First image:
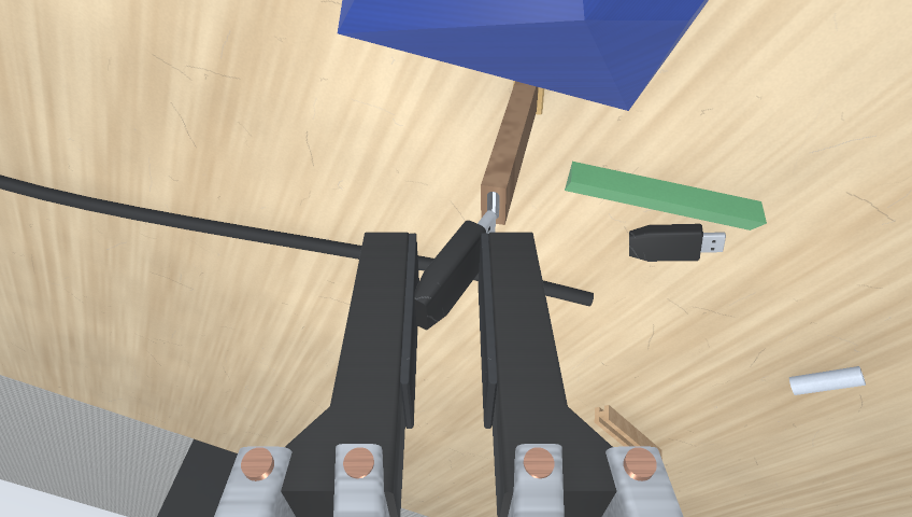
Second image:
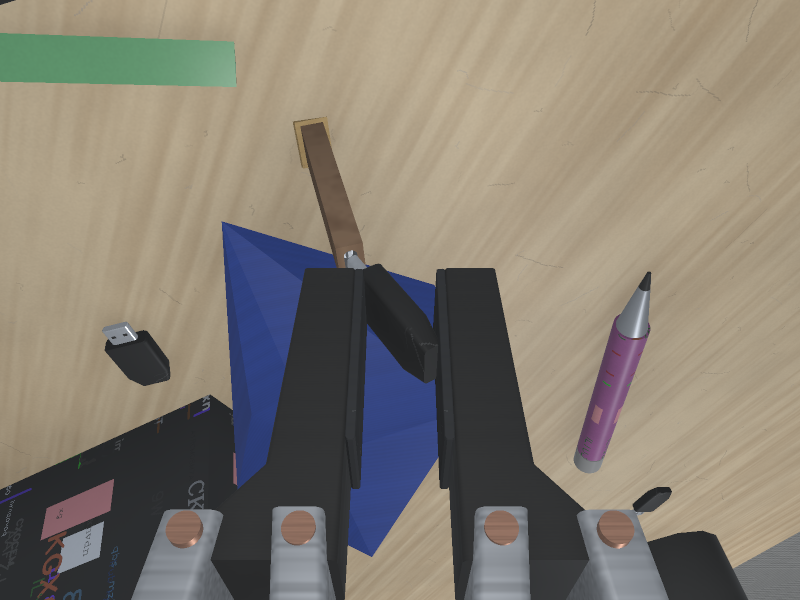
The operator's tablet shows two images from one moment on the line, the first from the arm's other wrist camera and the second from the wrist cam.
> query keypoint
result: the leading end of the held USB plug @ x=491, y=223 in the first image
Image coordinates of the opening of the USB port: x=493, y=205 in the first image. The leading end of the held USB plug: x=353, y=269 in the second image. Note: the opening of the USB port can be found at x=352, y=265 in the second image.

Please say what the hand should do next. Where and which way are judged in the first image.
Tilt the held USB plug's rear end 17° to the right and 4° nearer to the camera, pivoting on its tip. Twist it 3° anticlockwise, as seen from its rear end. Move the held USB plug 0.7 mm to the left and 2.0 mm nearer to the camera. Then slide it straight in.
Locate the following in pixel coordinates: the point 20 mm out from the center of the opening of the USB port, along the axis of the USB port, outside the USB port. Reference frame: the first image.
x=473, y=271
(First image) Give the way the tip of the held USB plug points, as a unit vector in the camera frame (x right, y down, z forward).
[0.53, -0.66, 0.53]
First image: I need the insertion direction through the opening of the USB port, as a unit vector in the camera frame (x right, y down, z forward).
[0.25, -0.74, 0.62]
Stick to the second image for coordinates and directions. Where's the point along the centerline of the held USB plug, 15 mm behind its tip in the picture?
x=391, y=315
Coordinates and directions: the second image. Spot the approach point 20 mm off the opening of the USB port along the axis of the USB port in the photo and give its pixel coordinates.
x=373, y=336
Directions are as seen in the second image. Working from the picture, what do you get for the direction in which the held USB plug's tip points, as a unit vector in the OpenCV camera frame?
[-0.53, -0.61, 0.59]
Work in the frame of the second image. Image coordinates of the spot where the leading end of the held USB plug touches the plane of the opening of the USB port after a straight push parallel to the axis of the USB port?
x=349, y=258
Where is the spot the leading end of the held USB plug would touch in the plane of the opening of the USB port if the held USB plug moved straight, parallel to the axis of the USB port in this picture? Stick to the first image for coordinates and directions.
x=494, y=212
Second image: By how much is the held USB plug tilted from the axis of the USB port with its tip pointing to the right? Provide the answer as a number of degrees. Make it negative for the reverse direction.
-17
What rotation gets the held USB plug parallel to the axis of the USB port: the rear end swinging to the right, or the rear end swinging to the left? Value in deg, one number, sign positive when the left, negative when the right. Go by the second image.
17
